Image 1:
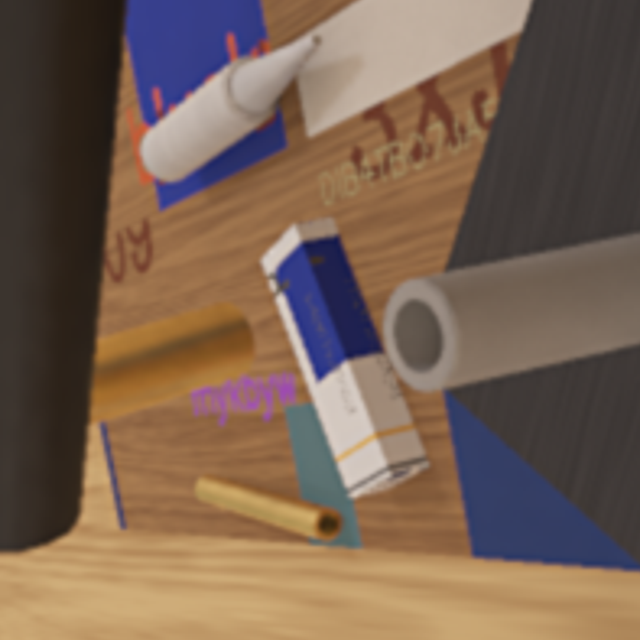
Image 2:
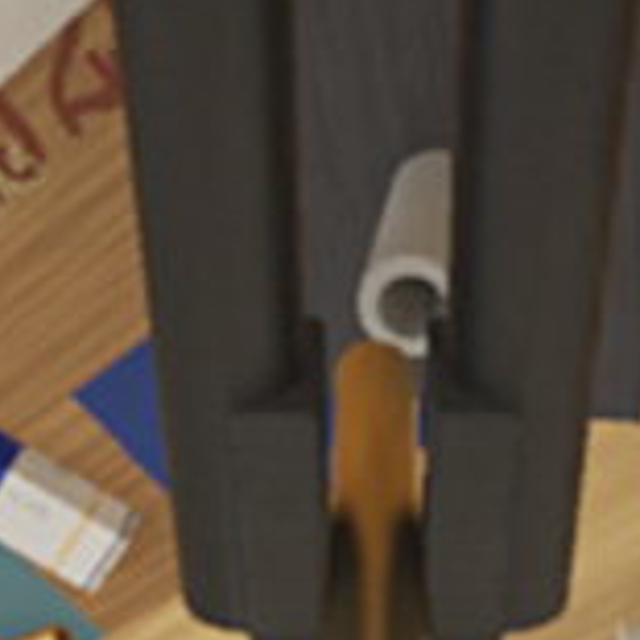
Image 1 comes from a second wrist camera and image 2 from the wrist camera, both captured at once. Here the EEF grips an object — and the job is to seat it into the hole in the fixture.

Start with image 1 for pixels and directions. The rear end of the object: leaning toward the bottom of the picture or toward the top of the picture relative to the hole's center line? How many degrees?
down, 5 degrees
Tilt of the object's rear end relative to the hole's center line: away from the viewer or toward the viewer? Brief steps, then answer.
If it were straight, the object would be seen about 61° from end-on
It's seen about 55° from end-on
Its rear end leans 61 - 55 = 6° toward the viewer, so its tip points away from the viewer
Final answer: toward
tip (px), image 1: (230, 339)
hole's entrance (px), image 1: (417, 336)
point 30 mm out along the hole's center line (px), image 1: (189, 385)
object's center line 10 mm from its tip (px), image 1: (154, 362)
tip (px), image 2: (375, 375)
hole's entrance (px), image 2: (411, 307)
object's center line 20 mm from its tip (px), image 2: (375, 478)
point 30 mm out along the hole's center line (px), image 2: (380, 434)
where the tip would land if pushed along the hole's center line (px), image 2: (402, 274)
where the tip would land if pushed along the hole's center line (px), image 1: (420, 299)
